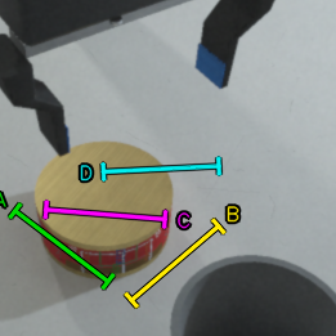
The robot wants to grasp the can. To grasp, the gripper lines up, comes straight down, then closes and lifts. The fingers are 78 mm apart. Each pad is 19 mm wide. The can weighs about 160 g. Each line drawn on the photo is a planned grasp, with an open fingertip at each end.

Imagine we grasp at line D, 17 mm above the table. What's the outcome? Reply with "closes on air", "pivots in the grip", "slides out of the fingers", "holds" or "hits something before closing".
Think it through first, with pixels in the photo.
Open fingertips: [103, 171] and [218, 166]
Way in: a finger hits the can at [102, 164].
Answer: hits something before closing
